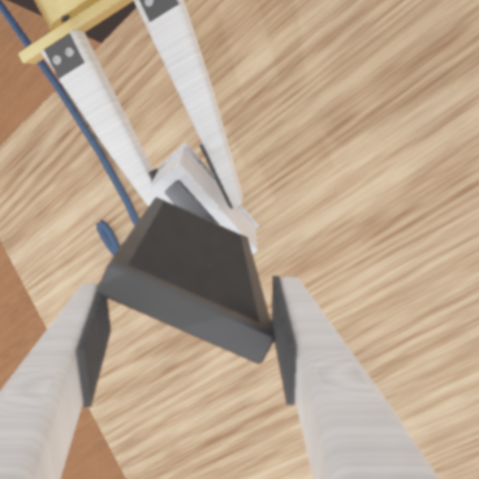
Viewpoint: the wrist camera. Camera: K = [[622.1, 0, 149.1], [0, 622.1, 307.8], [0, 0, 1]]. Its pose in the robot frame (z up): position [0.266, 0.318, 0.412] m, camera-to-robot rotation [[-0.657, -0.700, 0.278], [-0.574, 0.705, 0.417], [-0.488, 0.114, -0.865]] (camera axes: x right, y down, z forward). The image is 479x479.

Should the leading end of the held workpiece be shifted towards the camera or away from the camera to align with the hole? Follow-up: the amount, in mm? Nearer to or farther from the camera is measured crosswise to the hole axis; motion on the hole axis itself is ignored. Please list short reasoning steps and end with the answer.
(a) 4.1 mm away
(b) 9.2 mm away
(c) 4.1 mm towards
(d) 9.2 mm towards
Leading end at [198, 225], hole at [203, 221]
Gap along the axis ≈ 21.1 mm
Pushed straight in, it lands at [200, 212]
Its miss has a component of 7.7 px towards the camera
Scale that way ≈ 1.89 px/mm
Offset = 7.7 / 1.89 = 4.1 mm
So: a

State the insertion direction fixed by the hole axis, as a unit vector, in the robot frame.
[0.47, 0.00, -0.88]

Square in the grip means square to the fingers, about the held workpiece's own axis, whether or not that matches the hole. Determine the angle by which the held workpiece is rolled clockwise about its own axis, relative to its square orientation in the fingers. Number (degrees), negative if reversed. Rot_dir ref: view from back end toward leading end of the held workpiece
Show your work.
Across its leading end, its midline runs from [152, 205] to [243, 245]
Square in the fingers, that would run from [149, 227] to [248, 223]
So it's rolled about 26° clockwise
So: +26

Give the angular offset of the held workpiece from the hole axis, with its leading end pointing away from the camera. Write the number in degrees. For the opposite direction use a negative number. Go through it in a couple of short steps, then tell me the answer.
Leading end at [198, 225]
50 mm back along its center line: [195, 247]
If it were straight, that would be at [191, 263]
The difference has a component of 16.6 px towards the camera
At about 2.31 px/mm, that's 16.6 / 2.31 = 7.2 mm
Its back end leans asin(7.2 / 50) = 8° that way, so its leading end points away from the camera
So: +8

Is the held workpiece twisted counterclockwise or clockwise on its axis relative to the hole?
counterclockwise

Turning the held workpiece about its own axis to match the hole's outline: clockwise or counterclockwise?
clockwise

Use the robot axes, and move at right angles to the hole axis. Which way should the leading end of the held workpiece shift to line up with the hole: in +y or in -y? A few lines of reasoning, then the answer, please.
Move right ≈ 2.2 mm, along [-0.77, -0.48, -0.41]
Move away from the camera ≈ 4.1 mm, along [-0.42, 0.88, -0.23]
y: 2.2 × -0.48 + 4.1 × 0.88 = 2.6 mm
So: +y

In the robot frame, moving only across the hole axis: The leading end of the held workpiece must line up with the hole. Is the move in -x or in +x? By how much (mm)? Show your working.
Move right ≈ 2.2 mm, along [-0.77, -0.48, -0.41]
Move away from the camera ≈ 4.1 mm, along [-0.42, 0.88, -0.23]
x: 2.2 × -0.77 + 4.1 × -0.42 = -3.4 mm
So: -x, 3.4 mm

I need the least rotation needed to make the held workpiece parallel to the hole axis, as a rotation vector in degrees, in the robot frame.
[-7, -4, -3]
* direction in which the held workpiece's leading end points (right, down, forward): [0.10, -0.30, 0.95]
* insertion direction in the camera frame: [0.12, -0.43, 0.89]
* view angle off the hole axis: 18°
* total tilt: 8°
